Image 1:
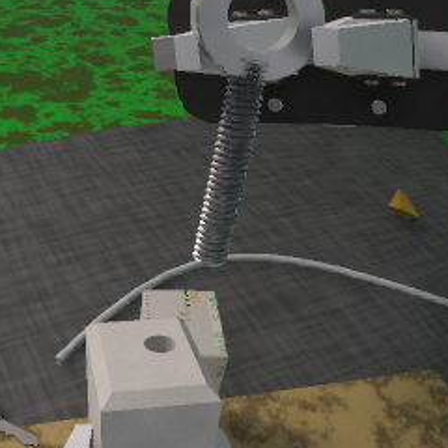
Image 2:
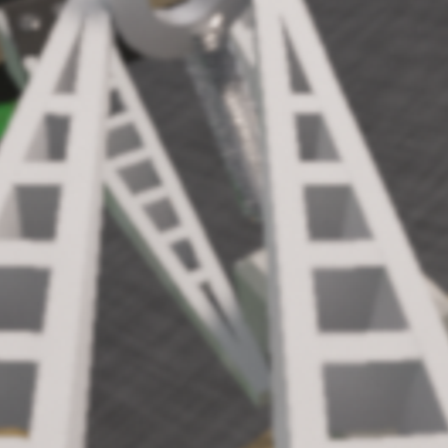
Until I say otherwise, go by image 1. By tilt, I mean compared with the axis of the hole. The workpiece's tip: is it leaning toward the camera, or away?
away

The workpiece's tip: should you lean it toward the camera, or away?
toward

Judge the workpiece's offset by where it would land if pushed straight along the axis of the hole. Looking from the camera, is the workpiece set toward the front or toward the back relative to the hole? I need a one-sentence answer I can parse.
It is set toward the front.

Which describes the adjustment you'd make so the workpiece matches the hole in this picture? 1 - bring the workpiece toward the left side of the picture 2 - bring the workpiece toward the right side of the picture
1

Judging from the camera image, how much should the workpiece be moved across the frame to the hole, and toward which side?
8 mm toward the left

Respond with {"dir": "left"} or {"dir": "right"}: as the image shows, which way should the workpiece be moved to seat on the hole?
{"dir": "left"}

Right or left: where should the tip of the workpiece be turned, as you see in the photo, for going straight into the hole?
right
